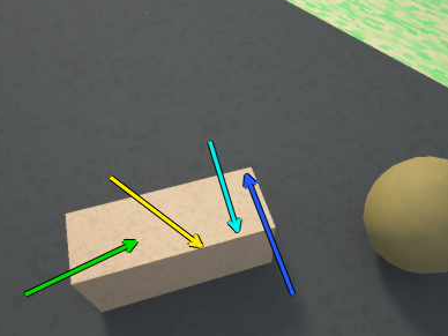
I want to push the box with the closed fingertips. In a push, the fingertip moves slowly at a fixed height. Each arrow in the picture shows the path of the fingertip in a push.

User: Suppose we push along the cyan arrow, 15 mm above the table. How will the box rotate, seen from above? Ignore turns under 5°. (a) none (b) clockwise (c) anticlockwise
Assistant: b
